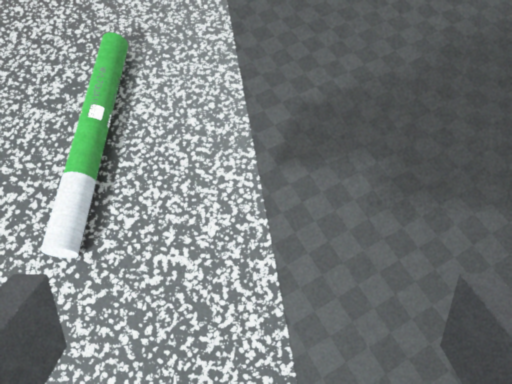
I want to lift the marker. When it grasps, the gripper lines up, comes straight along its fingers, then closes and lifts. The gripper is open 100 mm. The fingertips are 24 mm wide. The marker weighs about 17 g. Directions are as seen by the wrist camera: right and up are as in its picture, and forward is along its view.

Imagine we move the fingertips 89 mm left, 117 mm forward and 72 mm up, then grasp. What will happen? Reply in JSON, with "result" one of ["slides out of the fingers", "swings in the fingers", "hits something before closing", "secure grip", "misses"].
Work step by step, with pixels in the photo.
Open fingertips: (9, 118) and (186, 118)
Their height above the table: 11 mm
Way in: clear.
The fingers overlap it by 22 mm from their tips.
Width at the pads: 16 mm
Once gripped, the pads press on it head-on.
Weight: about 17 g
Center of mass: (91, 133)
The pads can hold that.
Answer: {"result": "secure grip"}
